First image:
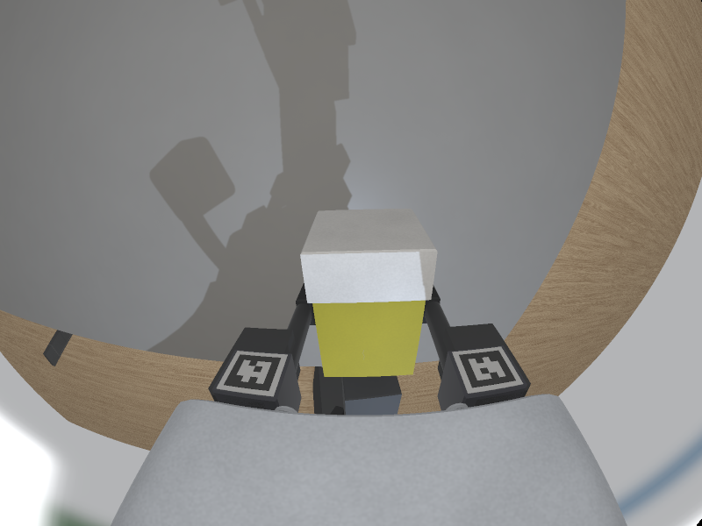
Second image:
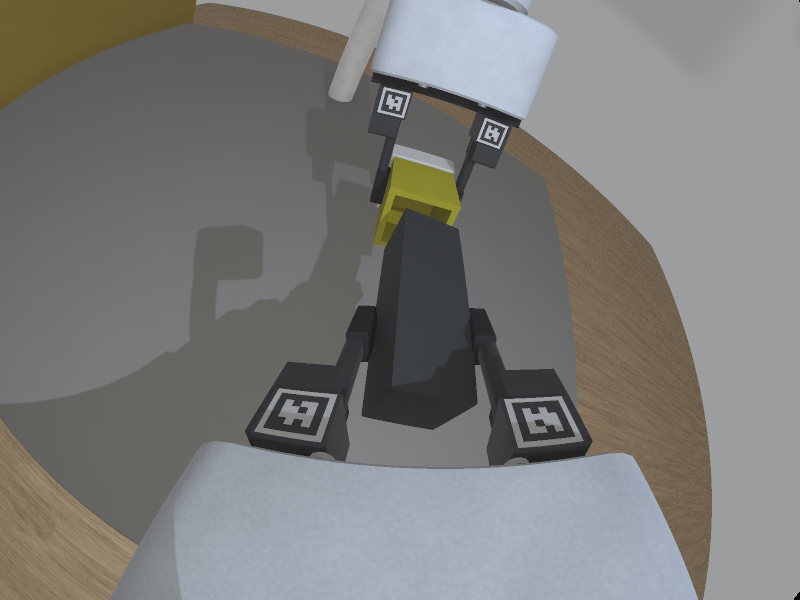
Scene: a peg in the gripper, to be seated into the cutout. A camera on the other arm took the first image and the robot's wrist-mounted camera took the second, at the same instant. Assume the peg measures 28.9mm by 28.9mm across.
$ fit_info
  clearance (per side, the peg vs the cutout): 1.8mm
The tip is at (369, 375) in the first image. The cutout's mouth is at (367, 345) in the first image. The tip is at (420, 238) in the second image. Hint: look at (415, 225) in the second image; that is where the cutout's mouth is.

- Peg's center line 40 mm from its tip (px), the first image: (367, 411)
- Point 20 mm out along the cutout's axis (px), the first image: (367, 369)
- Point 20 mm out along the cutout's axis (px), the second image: (415, 247)
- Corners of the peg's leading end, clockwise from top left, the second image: (406, 208), (456, 228), (432, 265), (385, 248)
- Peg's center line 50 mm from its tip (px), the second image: (419, 314)
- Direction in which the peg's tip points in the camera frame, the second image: [0.06, -0.74, 0.67]
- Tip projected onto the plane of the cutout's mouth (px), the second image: (419, 219)
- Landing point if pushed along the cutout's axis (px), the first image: (370, 353)
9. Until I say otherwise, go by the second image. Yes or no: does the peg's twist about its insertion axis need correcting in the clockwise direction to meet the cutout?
No
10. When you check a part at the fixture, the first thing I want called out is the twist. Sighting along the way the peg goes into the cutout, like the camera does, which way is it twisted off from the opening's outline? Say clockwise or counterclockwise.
clockwise
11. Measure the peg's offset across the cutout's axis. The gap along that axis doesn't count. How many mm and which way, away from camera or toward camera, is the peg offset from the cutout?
5 mm toward the camera.
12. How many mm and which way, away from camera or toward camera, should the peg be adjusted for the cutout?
5 mm away from the camera.
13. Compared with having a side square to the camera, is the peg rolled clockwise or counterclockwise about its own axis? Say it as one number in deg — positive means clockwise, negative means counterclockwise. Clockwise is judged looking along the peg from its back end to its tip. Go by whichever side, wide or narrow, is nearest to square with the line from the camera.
+25
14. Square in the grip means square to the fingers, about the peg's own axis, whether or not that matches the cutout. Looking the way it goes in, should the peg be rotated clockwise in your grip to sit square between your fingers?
No
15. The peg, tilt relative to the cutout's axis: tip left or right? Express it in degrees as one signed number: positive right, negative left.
+1
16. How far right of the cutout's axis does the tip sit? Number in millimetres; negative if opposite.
+3
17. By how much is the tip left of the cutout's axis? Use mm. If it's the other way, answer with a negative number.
-3
